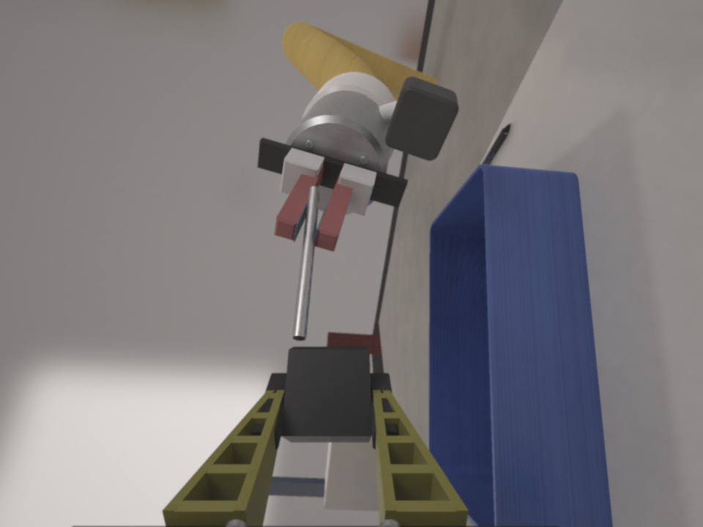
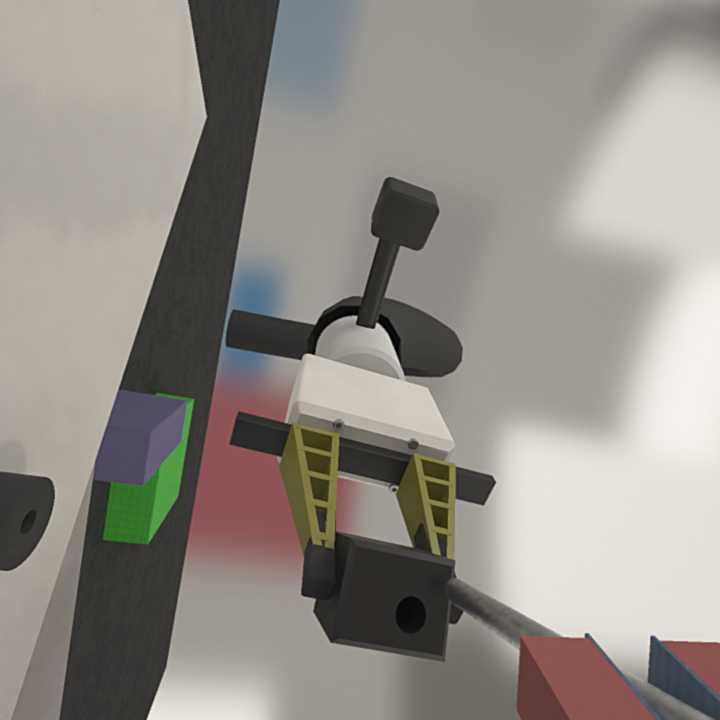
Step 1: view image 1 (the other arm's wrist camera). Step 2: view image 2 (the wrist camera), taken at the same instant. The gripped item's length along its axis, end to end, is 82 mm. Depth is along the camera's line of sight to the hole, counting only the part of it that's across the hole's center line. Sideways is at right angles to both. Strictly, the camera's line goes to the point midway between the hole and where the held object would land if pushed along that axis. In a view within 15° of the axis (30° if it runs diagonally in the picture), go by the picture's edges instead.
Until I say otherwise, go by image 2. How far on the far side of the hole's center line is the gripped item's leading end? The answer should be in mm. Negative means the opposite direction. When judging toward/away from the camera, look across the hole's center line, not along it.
6

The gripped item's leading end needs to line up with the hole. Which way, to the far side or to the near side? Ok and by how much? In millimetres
6 mm to the near side

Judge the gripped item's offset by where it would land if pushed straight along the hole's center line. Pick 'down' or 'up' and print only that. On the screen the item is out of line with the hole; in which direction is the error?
up

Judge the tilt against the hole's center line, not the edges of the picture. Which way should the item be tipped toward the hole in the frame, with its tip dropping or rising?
dropping

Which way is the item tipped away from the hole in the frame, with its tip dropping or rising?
rising

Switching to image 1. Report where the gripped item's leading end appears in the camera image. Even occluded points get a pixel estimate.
(298, 338)

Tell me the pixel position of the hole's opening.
(321, 356)

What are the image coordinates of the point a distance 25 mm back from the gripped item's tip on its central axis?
(304, 284)

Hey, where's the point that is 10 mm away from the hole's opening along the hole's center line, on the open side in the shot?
(322, 333)

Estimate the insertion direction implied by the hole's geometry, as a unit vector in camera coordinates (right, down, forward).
[0.00, 0.87, -0.50]

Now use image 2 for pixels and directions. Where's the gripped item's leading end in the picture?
(455, 590)

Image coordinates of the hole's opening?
(410, 614)

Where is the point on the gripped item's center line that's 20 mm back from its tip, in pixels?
(495, 615)

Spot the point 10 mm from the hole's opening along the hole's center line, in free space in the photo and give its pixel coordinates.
(426, 625)

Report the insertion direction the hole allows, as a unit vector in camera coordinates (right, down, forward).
[-0.25, 0.31, 0.92]

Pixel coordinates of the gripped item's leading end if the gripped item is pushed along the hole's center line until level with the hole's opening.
(446, 586)

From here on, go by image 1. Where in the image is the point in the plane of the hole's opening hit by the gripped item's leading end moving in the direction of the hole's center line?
(297, 350)

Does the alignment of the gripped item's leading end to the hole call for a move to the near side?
no

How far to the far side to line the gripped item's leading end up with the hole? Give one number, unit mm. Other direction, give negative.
7
